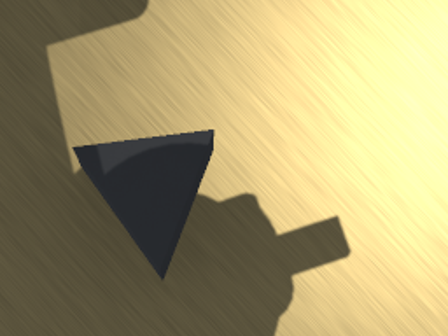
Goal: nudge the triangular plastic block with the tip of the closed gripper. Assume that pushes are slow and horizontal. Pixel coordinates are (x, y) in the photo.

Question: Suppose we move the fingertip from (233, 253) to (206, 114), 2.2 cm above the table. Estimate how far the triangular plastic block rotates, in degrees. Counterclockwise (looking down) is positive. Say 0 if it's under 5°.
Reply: 25
